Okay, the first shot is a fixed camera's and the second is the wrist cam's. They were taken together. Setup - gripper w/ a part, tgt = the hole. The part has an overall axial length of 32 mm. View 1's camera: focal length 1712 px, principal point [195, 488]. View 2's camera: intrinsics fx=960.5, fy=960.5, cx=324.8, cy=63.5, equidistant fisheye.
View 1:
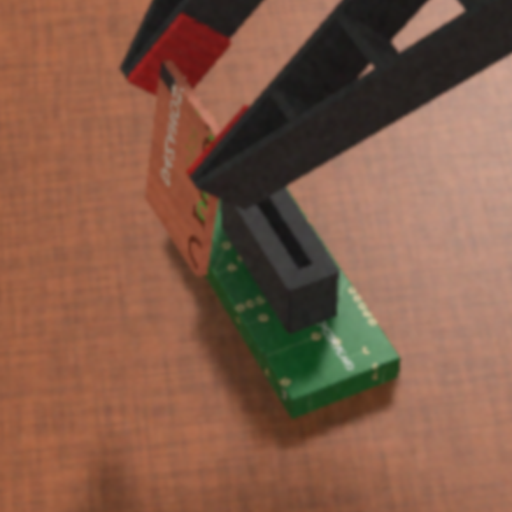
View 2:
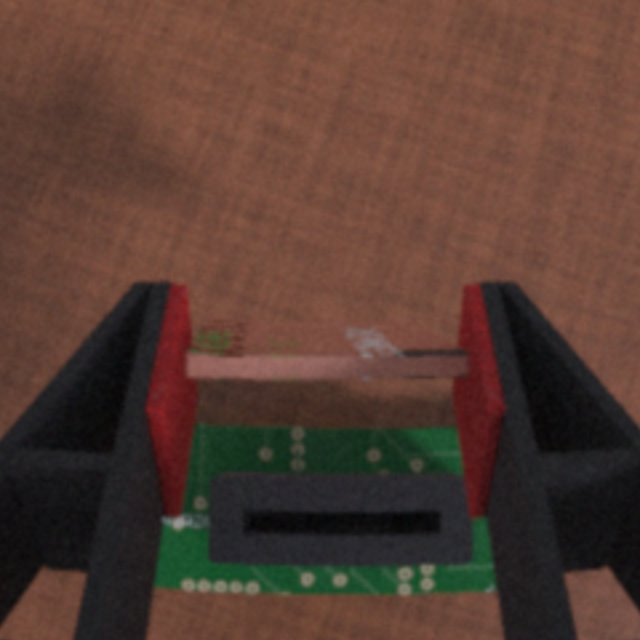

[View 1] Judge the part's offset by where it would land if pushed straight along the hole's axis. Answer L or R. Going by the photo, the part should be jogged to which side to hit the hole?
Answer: R

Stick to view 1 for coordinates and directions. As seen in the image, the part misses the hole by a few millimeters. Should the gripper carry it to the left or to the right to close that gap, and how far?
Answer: To the right, 20 mm

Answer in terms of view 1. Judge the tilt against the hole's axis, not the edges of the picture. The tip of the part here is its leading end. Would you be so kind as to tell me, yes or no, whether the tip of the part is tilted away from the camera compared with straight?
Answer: No

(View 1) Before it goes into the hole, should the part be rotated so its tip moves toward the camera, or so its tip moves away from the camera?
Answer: It should be rotated so its tip moves away from the camera.

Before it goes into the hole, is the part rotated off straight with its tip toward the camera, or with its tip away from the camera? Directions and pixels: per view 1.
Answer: It's rotated with its tip toward the camera.

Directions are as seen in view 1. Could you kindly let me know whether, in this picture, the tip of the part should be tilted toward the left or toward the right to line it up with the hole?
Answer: The tip should be tilted toward the right.

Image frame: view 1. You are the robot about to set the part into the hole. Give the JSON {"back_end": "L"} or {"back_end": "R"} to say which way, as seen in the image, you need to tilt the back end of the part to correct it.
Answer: {"back_end": "L"}

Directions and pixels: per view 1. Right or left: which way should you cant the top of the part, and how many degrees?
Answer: Left, 9.0 degrees

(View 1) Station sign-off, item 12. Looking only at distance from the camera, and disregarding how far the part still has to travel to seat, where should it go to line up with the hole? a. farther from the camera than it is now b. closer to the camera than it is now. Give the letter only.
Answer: a
